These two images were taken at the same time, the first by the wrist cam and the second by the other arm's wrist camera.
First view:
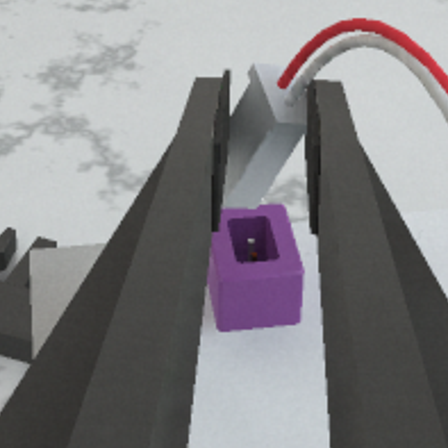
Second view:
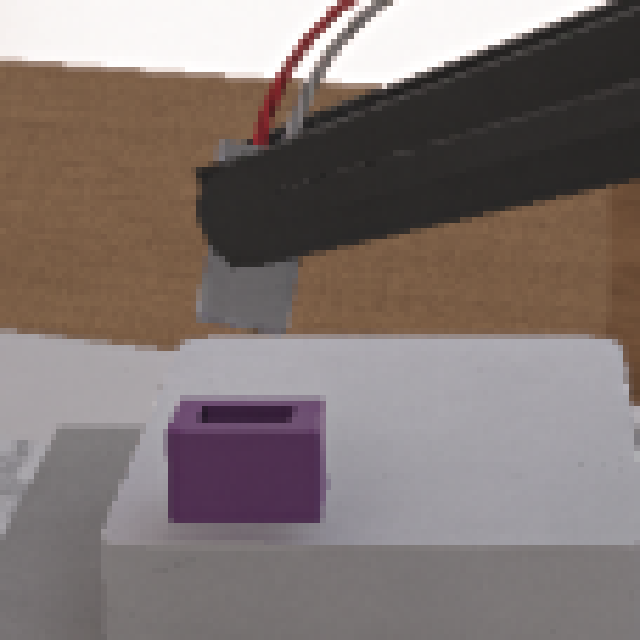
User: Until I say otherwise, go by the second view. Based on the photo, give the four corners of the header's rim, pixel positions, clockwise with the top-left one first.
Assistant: [203, 405], [295, 405], [291, 422], [197, 422]
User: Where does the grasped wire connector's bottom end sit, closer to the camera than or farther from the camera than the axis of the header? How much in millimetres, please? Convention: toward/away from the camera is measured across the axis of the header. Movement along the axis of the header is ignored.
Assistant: 3.3 mm closer
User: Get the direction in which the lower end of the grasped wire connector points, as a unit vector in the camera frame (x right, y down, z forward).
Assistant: [-0.18, 0.98, 0.01]
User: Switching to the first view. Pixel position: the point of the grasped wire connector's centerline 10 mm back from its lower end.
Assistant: [260, 135]
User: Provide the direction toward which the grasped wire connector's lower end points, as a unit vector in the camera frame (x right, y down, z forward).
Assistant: [-0.41, 0.68, 0.61]
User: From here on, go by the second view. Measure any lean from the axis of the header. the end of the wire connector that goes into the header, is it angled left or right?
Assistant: left
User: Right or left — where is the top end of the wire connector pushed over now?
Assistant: It is pushed over to the right.
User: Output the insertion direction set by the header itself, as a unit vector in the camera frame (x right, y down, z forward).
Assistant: [0.01, 0.94, 0.35]
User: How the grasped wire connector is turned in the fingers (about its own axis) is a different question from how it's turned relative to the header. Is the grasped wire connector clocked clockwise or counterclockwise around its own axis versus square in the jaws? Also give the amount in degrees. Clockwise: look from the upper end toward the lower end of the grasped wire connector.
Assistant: 19.4° counterclockwise
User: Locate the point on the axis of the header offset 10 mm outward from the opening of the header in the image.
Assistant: [244, 320]
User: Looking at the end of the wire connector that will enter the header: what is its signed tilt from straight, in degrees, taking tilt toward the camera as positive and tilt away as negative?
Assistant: 19.8°
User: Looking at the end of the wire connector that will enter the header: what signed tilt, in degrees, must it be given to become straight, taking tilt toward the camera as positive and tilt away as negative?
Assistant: -19.8°
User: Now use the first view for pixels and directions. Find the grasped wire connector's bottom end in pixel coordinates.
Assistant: [230, 184]
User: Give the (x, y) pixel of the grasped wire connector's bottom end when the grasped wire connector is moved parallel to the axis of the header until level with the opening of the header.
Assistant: [229, 240]
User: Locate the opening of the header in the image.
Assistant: [252, 239]
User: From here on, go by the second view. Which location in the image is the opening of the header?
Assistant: [246, 413]
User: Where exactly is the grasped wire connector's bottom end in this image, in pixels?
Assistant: [240, 327]
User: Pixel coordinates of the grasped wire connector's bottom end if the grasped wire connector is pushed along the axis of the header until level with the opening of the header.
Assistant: [243, 423]
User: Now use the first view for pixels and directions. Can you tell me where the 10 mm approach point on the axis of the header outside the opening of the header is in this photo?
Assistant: [254, 183]
